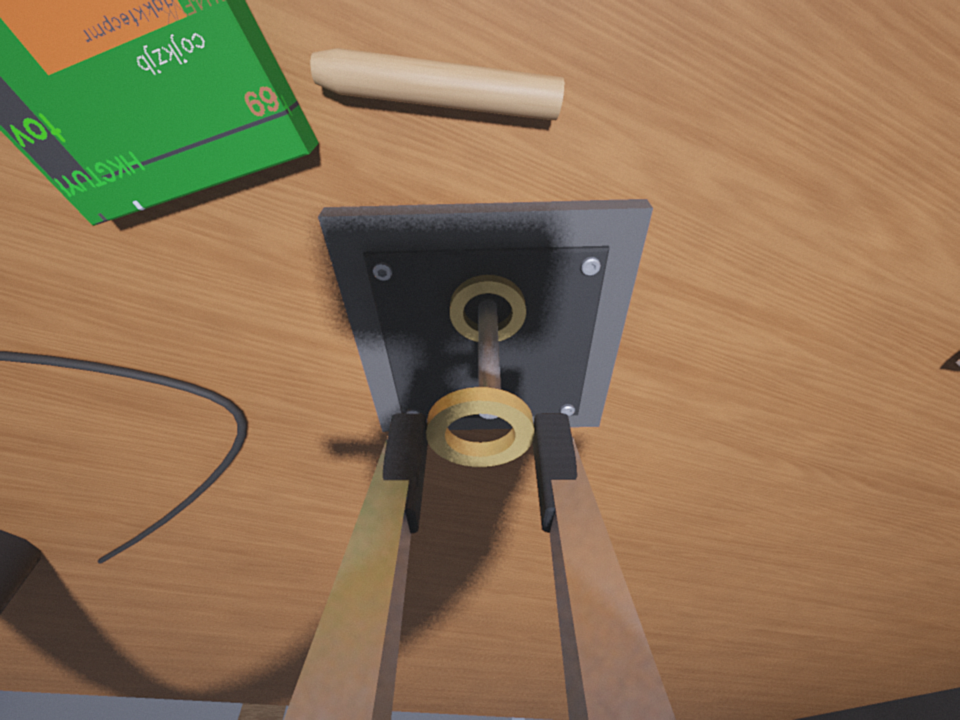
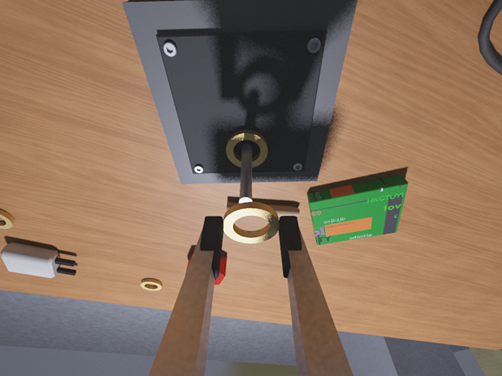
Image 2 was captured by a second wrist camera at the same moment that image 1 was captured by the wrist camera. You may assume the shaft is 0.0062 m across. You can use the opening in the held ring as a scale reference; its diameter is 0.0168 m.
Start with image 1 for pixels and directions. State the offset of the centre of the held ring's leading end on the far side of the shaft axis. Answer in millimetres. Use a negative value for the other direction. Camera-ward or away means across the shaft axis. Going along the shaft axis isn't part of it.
-4.5
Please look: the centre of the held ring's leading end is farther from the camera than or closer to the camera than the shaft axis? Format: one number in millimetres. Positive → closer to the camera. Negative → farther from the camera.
+4.5
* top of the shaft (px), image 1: x=490, y=411
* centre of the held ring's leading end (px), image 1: x=480, y=422
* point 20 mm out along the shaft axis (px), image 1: x=491, y=478
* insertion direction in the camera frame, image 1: [-0.01, -0.68, 0.74]
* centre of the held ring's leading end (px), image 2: x=251, y=220
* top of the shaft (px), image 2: x=245, y=202
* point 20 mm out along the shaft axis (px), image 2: x=244, y=237
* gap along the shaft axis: 7.3 mm
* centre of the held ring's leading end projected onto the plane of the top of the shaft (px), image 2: x=251, y=208
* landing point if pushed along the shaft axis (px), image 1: x=480, y=400
